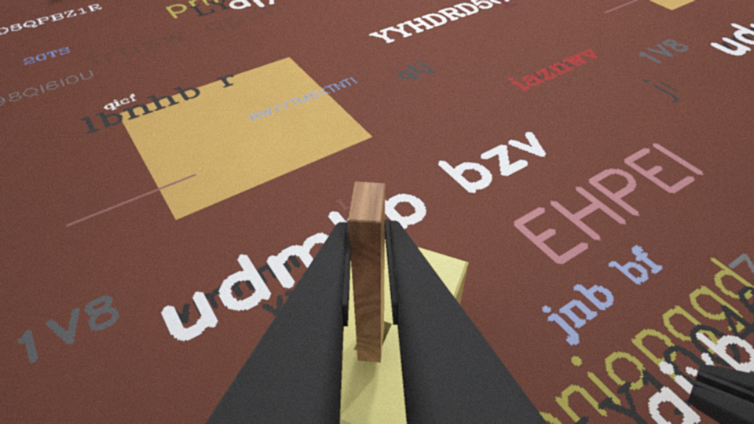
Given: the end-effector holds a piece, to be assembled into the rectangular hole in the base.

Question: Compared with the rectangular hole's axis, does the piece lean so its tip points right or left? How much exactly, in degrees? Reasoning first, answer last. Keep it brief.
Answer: Tip at (371, 343)
50 mm back along its center line: (368, 235)
If it were straight, that would be at (368, 235)
The difference has a component of 0.0 px left
At about 4.37 px/mm, that's 0.0 / 4.37 = 0.0 mm
Its rear end leans asin(0.0 / 50) = 0° that way
=> 0 degrees
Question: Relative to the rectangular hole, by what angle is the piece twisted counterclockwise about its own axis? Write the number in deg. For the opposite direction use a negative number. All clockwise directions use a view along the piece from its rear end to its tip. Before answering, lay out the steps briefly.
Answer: Across its tip, its midline runs from (359, 343) to (382, 344)
Matched to the rectangular hole, that would run from (360, 340) to (381, 347)
So it's rolled about 17° counterclockwise
=> 17
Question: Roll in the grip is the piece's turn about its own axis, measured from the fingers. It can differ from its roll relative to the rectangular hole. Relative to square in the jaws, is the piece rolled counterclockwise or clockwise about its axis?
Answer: clockwise
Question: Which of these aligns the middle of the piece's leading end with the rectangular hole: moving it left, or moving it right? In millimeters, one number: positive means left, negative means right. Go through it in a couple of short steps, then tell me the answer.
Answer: Tip at (371, 343), rectangular hole at (373, 336)
Gap along the axis ≈ 4.0 mm
Pushed straight in, it lands at (371, 350)
Its miss has a component of 2.1 px left
Scale that way ≈ 3.25 px/mm
Offset = 2.1 / 3.25 = 0.6 mm
=> -0.6
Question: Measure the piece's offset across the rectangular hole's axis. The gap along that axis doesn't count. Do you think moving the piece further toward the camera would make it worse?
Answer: Yes
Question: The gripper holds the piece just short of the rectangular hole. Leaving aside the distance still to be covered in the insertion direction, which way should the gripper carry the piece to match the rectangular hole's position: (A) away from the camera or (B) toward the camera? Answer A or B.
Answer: A
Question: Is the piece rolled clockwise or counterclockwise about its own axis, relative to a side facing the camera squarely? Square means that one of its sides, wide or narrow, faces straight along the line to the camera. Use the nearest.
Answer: clockwise
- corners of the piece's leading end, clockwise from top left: (362, 325), (384, 327), (380, 363), (357, 361)
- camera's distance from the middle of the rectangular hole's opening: 16.8 cm
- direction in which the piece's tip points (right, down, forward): [0.00, 0.68, 0.73]
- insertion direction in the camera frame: [0.00, 0.68, 0.73]
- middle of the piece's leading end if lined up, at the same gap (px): (372, 329)
